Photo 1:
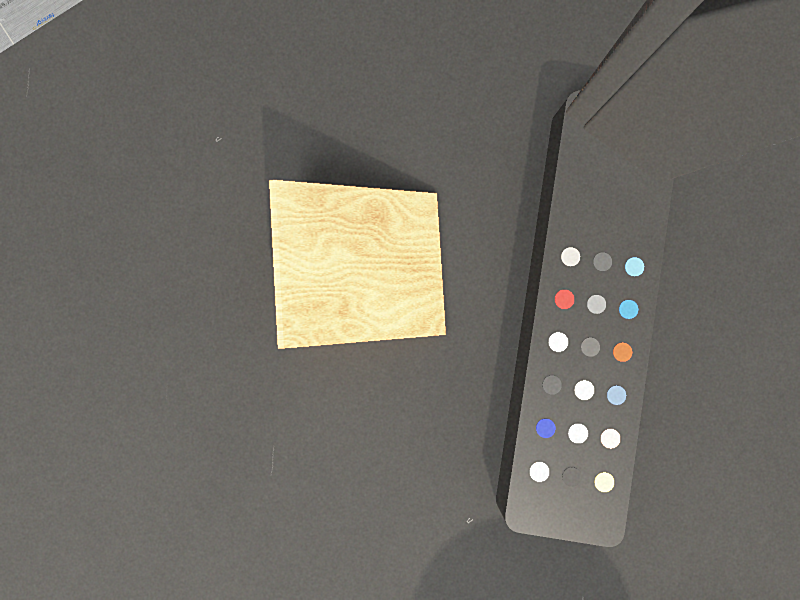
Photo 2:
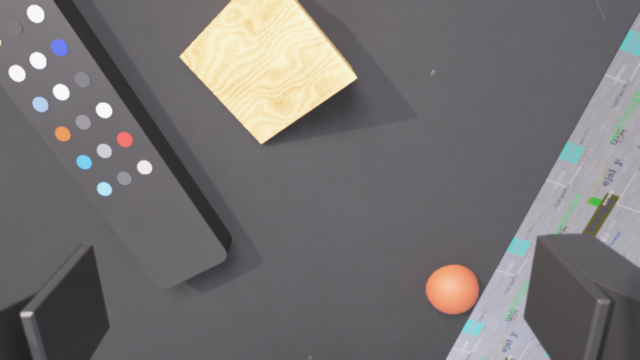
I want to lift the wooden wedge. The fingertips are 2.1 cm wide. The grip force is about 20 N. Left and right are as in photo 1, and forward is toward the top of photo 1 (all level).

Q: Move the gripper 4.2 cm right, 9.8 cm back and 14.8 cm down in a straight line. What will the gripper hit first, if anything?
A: The wooden wedge
